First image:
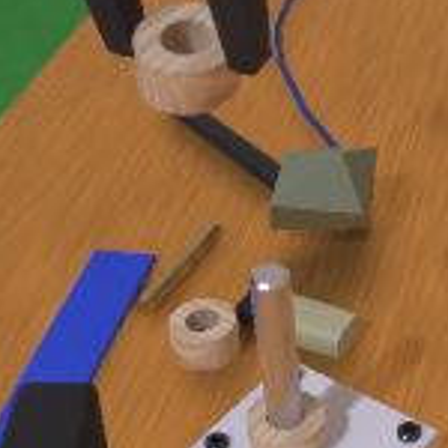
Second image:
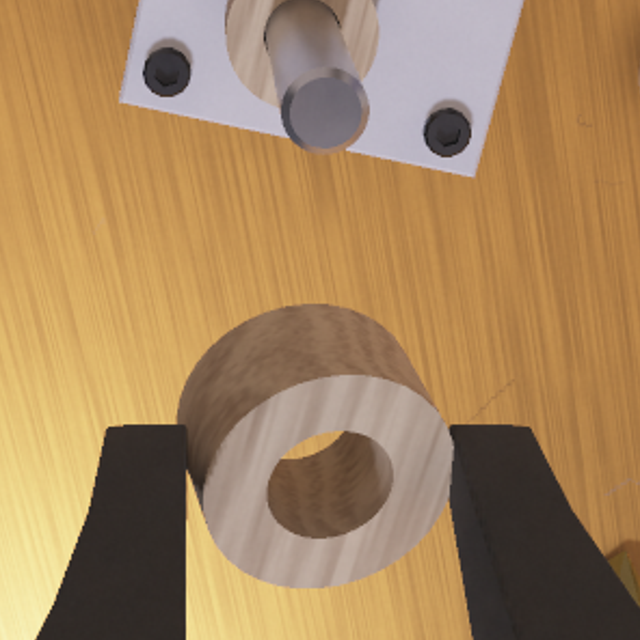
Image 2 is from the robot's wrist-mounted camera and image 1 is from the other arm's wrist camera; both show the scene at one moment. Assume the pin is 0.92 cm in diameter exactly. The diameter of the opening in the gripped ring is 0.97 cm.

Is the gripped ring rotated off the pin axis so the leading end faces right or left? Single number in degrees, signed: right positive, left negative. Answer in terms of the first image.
-3
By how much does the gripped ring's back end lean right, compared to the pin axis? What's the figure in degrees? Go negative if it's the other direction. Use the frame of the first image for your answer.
+3
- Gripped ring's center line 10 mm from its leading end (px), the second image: (327, 479)
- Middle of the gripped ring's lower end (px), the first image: (189, 79)
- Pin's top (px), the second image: (325, 113)
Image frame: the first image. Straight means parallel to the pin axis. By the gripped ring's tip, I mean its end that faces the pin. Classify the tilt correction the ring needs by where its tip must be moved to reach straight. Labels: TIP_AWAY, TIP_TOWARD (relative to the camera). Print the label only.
TIP_TOWARD
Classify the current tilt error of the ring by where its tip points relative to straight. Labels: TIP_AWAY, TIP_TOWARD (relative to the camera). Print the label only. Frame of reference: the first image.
TIP_AWAY
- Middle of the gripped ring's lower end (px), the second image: (295, 408)
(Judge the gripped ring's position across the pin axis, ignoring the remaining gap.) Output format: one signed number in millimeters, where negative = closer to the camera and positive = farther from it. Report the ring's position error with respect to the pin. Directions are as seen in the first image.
-7
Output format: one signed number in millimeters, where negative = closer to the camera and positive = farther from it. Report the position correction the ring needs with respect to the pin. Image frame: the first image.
7
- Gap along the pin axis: 54 mm
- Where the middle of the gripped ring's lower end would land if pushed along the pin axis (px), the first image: (221, 300)
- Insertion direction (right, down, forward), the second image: [0.00, -0.37, 0.93]
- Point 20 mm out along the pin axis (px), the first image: (260, 199)
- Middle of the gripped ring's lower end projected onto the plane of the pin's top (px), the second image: (269, 222)
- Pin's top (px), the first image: (269, 273)
